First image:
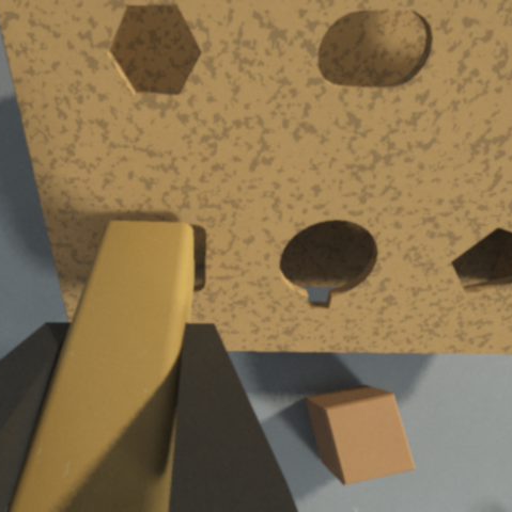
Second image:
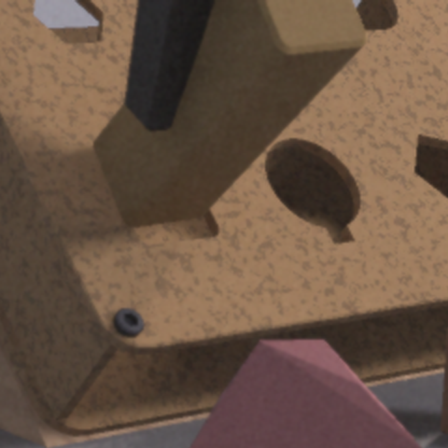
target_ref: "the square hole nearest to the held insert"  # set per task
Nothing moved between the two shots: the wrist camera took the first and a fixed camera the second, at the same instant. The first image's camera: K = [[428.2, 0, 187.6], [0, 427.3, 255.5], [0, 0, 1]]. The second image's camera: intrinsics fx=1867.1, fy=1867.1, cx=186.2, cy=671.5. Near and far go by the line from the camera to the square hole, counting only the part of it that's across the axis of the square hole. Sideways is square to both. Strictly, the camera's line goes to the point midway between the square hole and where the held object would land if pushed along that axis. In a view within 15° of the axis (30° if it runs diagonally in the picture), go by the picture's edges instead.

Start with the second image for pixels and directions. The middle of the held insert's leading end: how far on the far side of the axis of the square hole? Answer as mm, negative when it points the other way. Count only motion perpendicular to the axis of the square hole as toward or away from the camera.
0.0
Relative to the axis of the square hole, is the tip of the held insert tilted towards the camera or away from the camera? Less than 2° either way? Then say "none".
away
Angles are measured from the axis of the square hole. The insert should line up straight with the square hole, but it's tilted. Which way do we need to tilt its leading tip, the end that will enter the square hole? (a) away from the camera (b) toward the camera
b
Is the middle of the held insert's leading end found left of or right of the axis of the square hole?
left
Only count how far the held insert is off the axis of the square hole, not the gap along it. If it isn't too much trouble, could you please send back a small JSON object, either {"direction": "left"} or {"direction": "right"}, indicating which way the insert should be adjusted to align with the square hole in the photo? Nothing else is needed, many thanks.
{"direction": "right"}
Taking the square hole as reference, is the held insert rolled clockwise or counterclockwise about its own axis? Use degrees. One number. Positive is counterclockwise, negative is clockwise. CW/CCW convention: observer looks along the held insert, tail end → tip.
1
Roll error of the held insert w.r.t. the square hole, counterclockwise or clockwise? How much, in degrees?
counterclockwise, 1°
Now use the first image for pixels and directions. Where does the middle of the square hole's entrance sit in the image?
[164, 259]
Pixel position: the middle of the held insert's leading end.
[151, 252]
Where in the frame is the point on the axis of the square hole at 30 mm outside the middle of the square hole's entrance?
[153, 350]
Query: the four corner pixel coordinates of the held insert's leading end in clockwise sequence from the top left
[107, 221], [189, 223], [191, 280], [119, 277]
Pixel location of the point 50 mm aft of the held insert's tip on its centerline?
[107, 467]
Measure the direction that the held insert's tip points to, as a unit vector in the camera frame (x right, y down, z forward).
[0.08, -0.68, 0.72]
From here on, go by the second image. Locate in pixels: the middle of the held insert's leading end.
[148, 179]
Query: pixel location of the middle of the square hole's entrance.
[162, 199]
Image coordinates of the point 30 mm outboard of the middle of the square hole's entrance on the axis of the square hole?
[229, 101]
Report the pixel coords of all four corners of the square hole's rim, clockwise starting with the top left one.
[100, 161], [182, 154], [223, 235], [142, 245]
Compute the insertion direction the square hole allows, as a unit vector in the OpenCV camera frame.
[-0.44, 0.42, 0.79]
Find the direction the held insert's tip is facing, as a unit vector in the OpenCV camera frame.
[-0.45, 0.28, 0.85]
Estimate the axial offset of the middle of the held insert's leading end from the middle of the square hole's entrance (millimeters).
1.9 mm
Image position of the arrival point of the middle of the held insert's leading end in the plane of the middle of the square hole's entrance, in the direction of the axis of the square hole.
[144, 185]
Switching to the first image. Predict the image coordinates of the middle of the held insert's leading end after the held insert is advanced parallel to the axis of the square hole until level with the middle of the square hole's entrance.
[152, 247]
